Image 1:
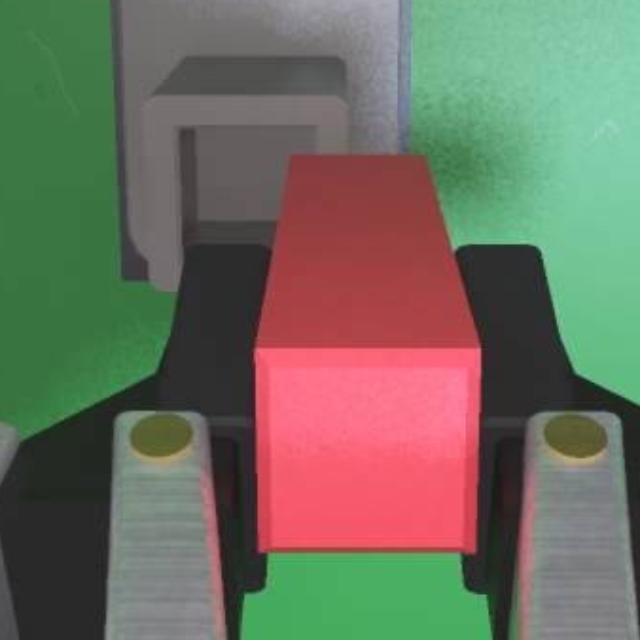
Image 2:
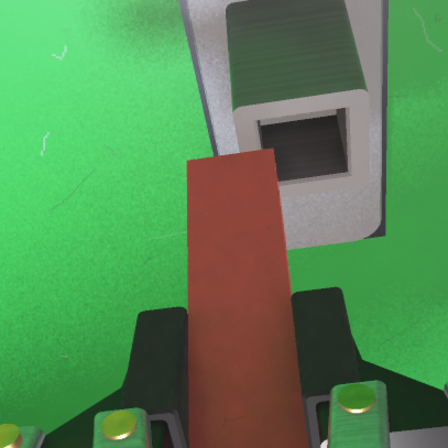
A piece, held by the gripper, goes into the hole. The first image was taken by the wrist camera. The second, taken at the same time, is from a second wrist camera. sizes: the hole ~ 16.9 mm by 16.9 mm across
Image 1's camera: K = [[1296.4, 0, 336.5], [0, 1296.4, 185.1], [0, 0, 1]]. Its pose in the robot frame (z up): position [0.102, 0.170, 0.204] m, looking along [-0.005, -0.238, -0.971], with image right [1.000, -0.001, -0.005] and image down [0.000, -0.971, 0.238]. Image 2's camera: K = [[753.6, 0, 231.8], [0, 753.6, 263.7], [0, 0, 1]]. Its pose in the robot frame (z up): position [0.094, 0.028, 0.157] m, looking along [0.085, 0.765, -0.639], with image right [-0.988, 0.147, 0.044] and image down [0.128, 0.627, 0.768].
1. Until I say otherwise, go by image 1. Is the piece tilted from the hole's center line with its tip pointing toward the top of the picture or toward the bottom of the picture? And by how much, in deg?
0°
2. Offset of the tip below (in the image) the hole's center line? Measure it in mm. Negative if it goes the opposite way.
1
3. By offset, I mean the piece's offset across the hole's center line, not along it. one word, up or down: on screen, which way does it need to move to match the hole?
up
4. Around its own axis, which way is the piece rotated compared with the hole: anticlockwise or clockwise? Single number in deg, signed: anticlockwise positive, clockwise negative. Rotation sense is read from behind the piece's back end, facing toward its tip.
0
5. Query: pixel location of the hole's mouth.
[246, 195]
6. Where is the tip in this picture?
[357, 217]
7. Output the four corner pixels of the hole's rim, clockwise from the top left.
[178, 129], [313, 129], [313, 259], [182, 259]
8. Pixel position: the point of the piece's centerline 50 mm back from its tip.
[364, 373]
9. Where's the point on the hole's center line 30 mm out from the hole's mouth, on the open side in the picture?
[225, 266]
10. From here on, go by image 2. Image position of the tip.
[235, 181]
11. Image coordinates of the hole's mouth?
[304, 149]
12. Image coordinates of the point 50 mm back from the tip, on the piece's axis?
[251, 414]
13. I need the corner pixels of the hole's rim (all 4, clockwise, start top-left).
[257, 122], [346, 109], [348, 174], [267, 185]
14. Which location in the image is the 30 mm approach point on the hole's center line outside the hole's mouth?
[323, 266]
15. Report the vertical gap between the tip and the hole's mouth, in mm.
7 mm
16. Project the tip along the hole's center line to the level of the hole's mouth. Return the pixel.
[234, 155]
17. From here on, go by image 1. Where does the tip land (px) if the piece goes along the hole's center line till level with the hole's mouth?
[357, 202]
